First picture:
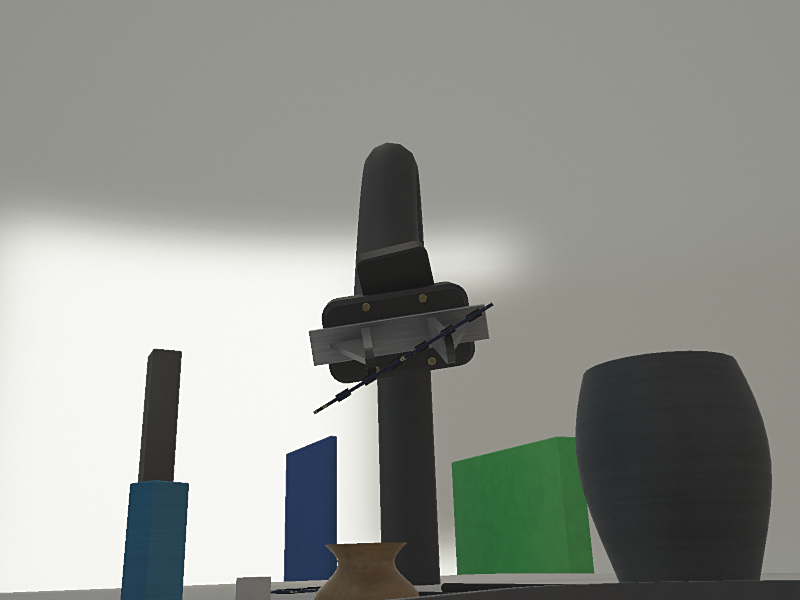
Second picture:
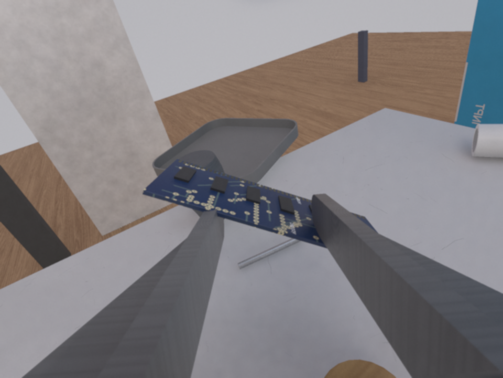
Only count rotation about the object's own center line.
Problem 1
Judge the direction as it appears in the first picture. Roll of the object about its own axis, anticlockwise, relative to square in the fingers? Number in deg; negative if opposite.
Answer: 22
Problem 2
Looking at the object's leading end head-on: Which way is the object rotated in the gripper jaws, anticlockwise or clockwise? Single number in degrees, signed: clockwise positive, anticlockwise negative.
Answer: -22
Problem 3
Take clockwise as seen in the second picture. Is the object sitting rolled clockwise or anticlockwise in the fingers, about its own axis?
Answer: Clockwise
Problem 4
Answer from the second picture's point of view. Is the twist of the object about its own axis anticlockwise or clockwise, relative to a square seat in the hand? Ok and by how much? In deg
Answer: 22° clockwise
